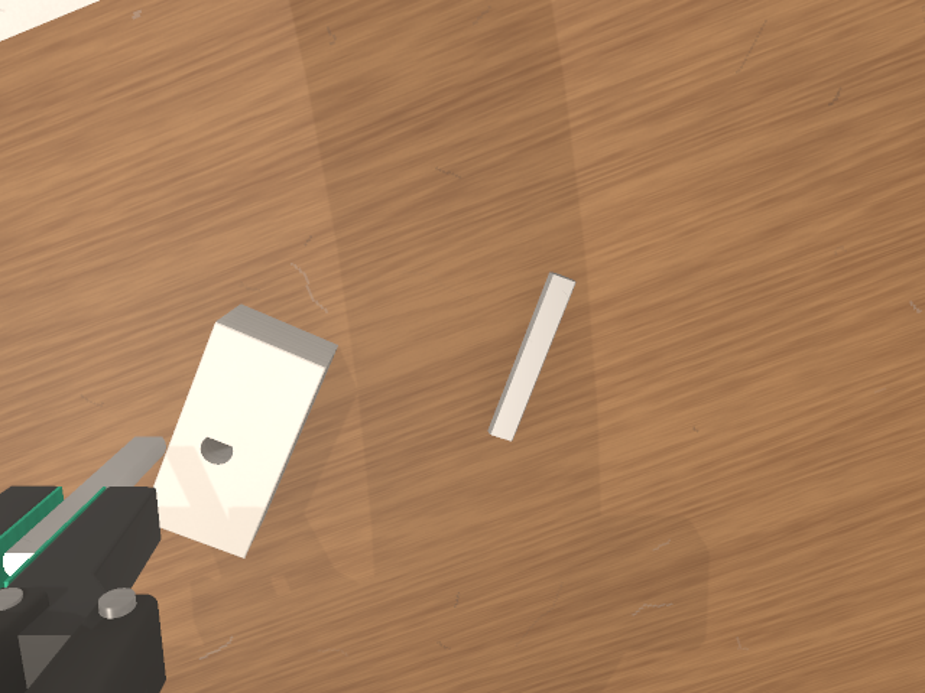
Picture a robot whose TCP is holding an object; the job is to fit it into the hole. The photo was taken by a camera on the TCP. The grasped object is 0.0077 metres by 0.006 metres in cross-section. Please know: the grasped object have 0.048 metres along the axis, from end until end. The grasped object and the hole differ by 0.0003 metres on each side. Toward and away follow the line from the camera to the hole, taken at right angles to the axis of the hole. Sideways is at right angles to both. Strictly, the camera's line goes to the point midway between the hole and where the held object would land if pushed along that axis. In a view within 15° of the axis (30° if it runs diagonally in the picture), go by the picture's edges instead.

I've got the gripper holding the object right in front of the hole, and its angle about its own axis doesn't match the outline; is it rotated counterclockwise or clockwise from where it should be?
It's rotated 23° counterclockwise from where it should be.

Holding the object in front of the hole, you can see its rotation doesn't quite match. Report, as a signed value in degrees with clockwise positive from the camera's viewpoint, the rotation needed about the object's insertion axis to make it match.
+23 degrees
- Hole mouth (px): (216, 449)
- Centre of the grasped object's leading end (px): (149, 445)
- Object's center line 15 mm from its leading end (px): (120, 473)
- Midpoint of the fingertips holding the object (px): (86, 514)
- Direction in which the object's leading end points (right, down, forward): [-0.03, -0.26, 0.96]
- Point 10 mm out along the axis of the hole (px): (203, 467)
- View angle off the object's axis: 32°

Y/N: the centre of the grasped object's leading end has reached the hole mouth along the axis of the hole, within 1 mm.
No
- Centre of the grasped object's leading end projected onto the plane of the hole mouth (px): (168, 426)
